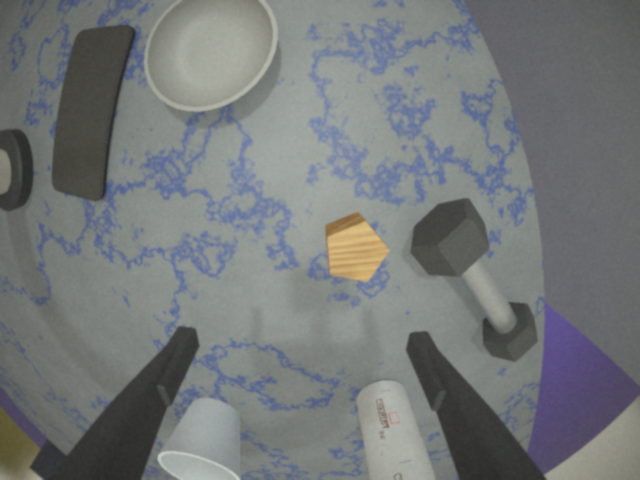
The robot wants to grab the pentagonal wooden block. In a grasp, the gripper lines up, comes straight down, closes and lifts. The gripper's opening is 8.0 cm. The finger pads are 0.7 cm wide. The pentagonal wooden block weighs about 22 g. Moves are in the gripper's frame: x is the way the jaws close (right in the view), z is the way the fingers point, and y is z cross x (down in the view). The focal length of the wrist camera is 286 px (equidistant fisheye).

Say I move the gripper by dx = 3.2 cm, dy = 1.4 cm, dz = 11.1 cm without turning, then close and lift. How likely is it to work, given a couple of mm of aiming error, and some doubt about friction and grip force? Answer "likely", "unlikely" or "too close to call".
likely

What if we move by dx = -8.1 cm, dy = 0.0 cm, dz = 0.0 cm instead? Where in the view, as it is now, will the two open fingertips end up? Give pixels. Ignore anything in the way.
(59, 312) and (196, 337)

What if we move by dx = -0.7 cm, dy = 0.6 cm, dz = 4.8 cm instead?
(217, 290) and (366, 294)

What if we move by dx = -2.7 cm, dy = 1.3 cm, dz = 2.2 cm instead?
(168, 326) and (332, 336)

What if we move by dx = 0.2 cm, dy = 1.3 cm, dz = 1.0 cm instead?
(216, 347) and (400, 349)

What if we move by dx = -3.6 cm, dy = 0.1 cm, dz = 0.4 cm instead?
(129, 324) and (312, 340)

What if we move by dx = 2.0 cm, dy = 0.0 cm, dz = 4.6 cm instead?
(265, 285) and (416, 286)

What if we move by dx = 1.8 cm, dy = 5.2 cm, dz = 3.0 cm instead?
(263, 379) and (404, 377)

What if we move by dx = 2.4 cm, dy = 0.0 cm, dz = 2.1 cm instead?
(265, 312) and (440, 310)
